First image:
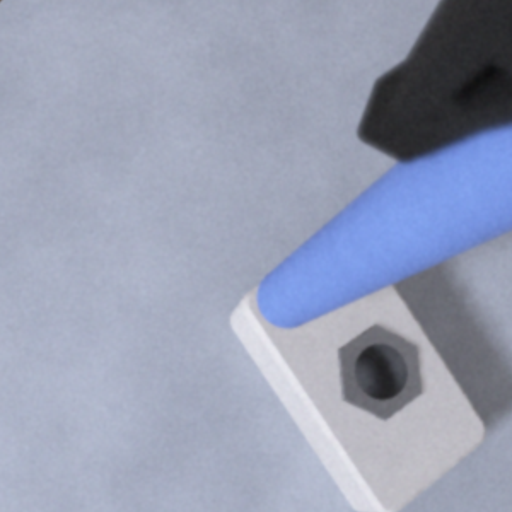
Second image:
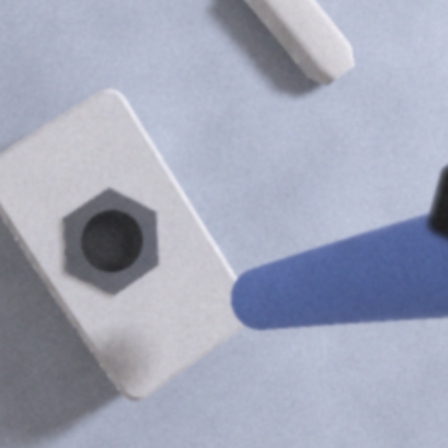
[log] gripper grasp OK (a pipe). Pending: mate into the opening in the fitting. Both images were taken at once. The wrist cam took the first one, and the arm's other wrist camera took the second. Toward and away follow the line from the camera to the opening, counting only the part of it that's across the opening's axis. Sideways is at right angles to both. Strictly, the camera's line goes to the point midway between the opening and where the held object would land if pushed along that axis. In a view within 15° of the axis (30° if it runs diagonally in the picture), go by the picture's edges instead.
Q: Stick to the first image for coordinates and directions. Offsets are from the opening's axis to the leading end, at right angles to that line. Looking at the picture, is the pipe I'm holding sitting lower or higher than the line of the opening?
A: higher
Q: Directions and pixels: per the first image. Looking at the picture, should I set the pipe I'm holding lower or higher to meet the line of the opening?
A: lower
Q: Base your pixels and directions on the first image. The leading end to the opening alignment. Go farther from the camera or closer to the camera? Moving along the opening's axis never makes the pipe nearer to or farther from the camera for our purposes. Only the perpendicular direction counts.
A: Farther
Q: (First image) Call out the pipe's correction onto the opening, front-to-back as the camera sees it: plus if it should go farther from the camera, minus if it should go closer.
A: +21 mm
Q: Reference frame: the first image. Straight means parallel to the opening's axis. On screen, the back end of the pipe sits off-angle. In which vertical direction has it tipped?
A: Down
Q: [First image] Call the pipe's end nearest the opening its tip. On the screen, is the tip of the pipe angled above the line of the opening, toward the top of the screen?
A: Yes
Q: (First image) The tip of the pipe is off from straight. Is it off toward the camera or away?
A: away
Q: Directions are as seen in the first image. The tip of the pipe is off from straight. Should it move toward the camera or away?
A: toward
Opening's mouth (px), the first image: x=381, y=371
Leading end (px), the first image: x=286, y=298
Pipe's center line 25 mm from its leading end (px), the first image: x=313, y=281
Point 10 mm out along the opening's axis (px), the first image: x=394, y=366
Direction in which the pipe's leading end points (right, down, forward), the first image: [-0.20, 0.09, 0.97]
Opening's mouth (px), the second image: x=112, y=241
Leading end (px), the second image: x=260, y=298
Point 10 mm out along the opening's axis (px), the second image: x=116, y=238
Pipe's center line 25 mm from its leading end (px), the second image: x=298, y=291
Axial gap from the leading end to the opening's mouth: 23 mm
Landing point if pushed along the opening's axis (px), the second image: x=234, y=296
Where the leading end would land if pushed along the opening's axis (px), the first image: x=267, y=317
